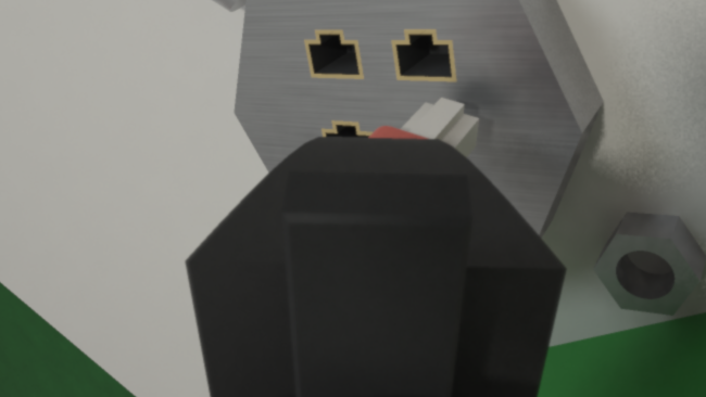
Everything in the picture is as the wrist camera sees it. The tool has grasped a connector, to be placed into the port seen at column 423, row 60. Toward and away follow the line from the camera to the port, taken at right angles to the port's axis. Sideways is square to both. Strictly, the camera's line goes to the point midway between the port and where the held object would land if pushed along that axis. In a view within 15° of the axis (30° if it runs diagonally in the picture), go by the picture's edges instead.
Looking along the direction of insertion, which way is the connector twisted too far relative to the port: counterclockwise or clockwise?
clockwise
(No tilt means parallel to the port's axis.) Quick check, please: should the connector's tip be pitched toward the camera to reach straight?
No
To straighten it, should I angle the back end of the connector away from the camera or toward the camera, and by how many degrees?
Toward the camera, 5 degrees
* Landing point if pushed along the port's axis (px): (464, 110)
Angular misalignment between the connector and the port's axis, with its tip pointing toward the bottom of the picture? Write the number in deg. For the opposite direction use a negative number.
-4
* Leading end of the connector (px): (451, 123)
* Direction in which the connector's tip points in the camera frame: [0.47, -0.53, 0.70]
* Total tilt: 6°
